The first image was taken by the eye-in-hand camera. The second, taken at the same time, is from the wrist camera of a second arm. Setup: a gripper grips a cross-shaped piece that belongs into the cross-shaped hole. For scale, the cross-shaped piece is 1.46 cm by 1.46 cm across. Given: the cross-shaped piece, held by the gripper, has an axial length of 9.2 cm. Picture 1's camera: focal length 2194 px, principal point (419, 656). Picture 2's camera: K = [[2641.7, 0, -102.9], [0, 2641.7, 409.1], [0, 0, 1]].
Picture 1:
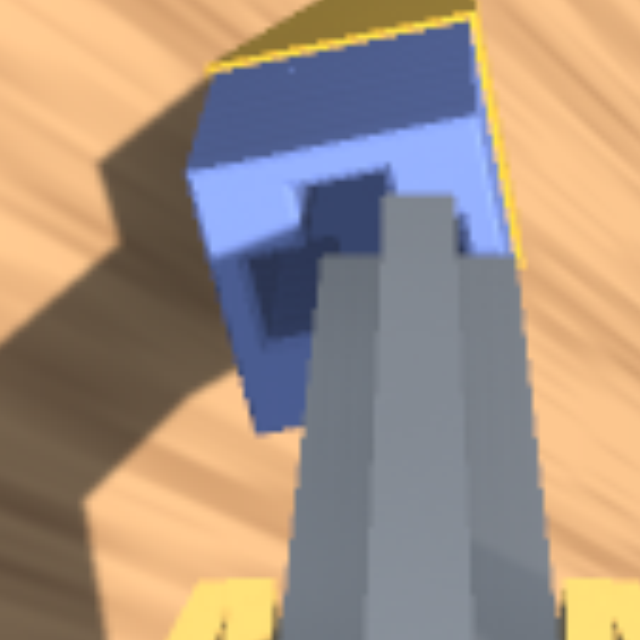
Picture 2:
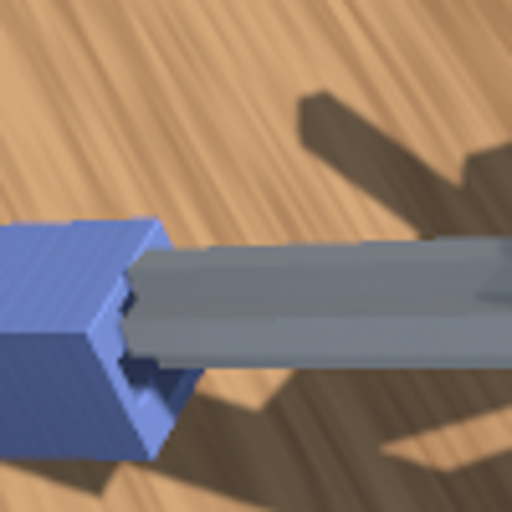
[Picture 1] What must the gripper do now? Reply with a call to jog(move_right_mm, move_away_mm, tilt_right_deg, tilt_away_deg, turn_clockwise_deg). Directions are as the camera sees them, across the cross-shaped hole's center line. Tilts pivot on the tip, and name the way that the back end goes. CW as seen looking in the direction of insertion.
jog(-4.4, 0.2, 0, 0, -12)
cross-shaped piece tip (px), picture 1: (419, 284)
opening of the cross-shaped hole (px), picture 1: (361, 283)
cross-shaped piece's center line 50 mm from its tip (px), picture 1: (419, 602)
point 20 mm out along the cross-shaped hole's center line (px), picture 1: (354, 388)
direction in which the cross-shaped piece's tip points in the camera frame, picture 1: [0.00, -0.51, 0.86]
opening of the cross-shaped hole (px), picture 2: (157, 339)
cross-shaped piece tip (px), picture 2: (149, 309)
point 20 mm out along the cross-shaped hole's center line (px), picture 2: (294, 338)
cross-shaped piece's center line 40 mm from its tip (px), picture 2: (434, 304)
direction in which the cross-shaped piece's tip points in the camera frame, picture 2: [-0.78, -0.01, 0.63]
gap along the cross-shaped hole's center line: 0 mm
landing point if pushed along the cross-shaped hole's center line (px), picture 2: (148, 309)
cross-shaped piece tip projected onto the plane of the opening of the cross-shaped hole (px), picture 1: (419, 283)
